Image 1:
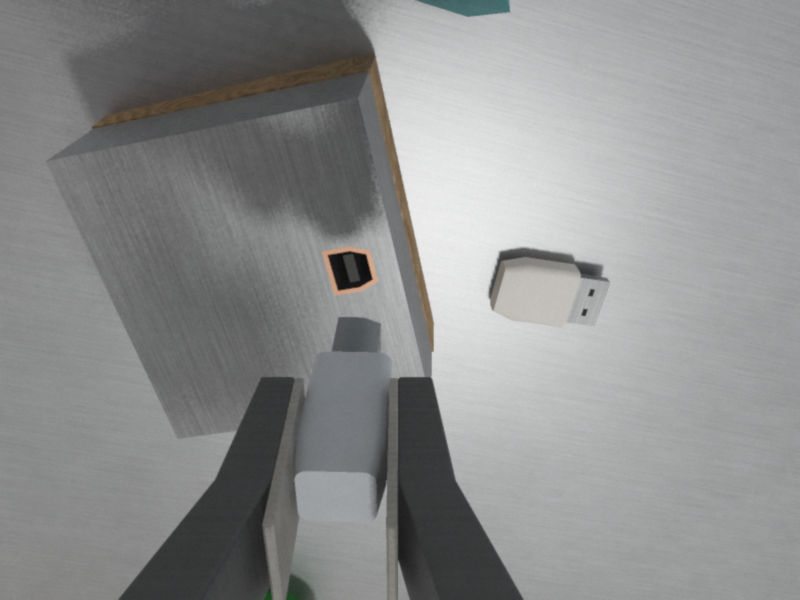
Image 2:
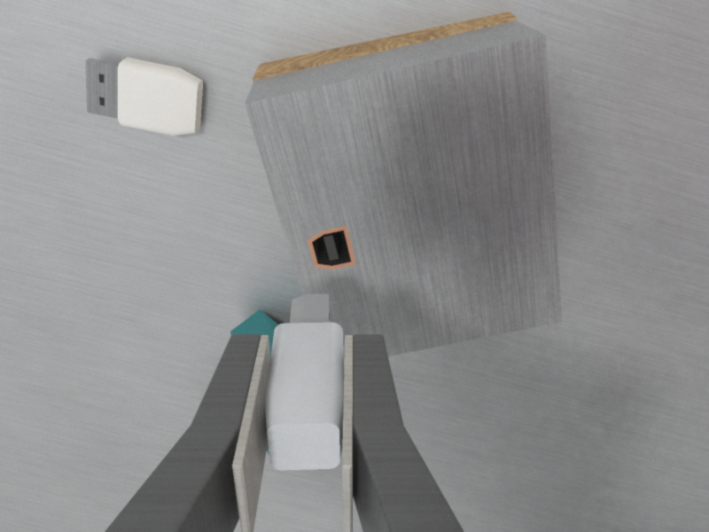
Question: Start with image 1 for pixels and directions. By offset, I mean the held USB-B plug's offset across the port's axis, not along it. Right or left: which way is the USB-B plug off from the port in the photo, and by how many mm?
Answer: Right, 4.3 mm
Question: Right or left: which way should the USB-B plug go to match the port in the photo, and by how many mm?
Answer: Left, 4.3 mm
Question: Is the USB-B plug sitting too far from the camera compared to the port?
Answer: No
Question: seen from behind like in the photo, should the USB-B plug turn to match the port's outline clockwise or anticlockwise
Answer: anticlockwise
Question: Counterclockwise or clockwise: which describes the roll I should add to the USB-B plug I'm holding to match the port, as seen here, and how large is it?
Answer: Counterclockwise, 12°.
